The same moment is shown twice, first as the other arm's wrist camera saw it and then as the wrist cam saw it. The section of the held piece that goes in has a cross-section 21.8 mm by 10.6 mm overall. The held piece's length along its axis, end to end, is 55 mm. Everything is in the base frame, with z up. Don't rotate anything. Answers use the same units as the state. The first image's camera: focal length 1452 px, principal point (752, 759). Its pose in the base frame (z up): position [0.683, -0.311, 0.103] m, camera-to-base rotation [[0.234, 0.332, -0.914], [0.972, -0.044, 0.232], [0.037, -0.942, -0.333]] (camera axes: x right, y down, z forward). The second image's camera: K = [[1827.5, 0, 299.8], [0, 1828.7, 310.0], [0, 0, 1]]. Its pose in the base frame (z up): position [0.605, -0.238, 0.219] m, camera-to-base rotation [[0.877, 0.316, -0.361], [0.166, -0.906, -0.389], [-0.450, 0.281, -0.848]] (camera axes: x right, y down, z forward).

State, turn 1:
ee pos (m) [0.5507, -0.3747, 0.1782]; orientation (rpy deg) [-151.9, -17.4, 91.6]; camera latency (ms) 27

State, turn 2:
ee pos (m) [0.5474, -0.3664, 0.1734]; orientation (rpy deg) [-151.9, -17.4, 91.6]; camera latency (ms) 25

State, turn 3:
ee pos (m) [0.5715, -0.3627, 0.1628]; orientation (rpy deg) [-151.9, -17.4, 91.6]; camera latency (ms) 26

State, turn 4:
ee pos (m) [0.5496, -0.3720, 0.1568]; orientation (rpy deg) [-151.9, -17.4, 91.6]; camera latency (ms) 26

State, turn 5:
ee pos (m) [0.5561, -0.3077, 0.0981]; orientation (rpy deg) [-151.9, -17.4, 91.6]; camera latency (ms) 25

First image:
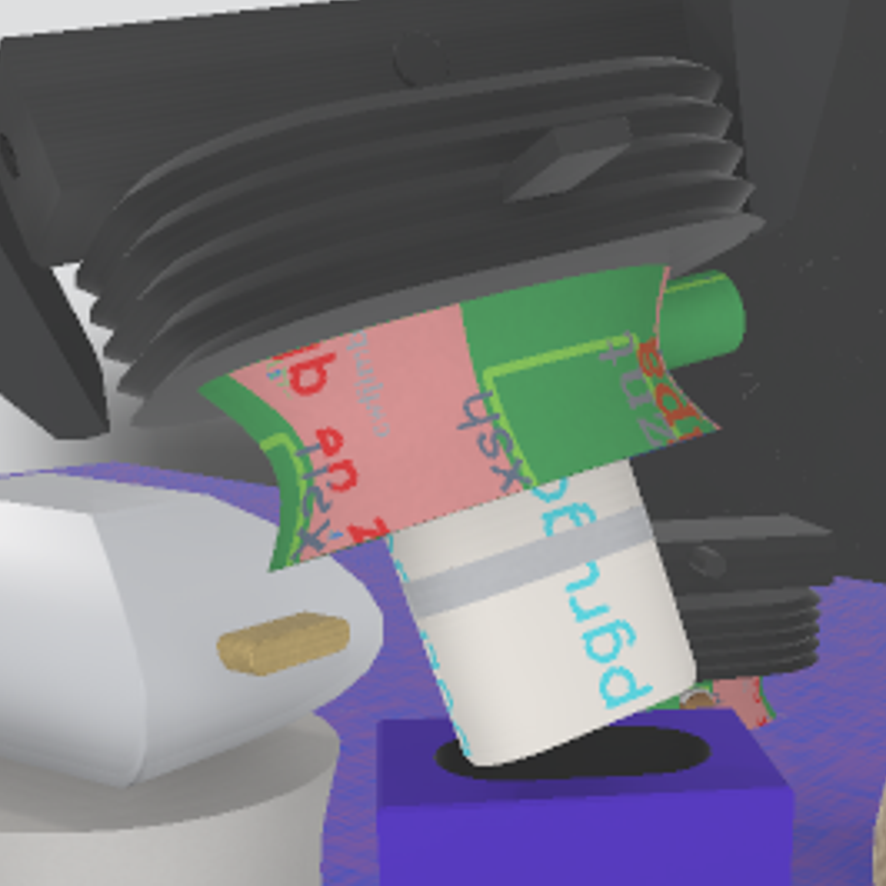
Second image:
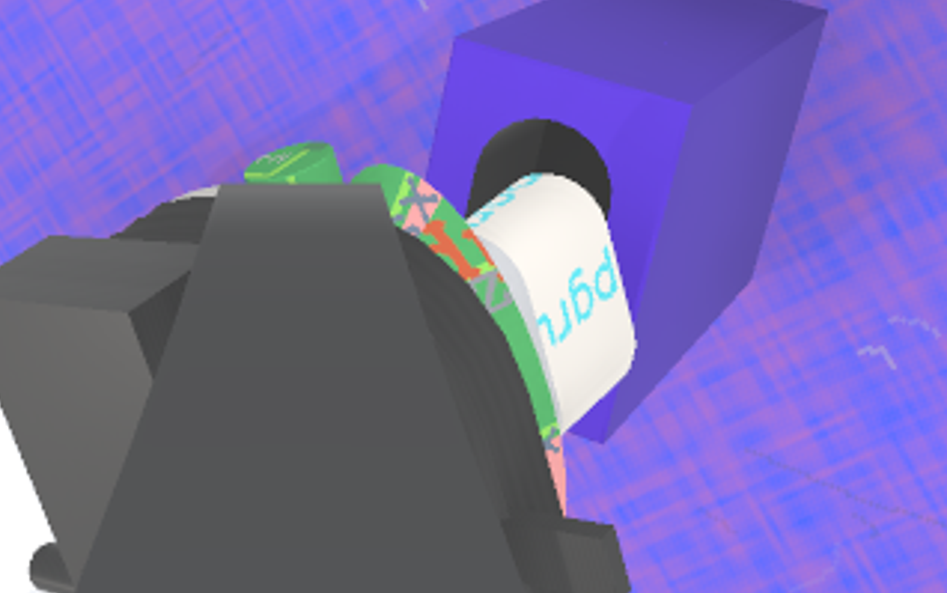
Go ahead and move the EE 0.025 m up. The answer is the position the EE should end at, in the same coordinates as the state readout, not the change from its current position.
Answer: [0.5561, -0.3077, 0.1231]
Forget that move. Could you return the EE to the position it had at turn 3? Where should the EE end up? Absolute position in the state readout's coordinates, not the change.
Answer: [0.5715, -0.3627, 0.1628]
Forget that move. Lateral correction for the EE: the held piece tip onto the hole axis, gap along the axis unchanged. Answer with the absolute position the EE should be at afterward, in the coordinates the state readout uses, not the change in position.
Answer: [0.5497, -0.3080, 0.0981]
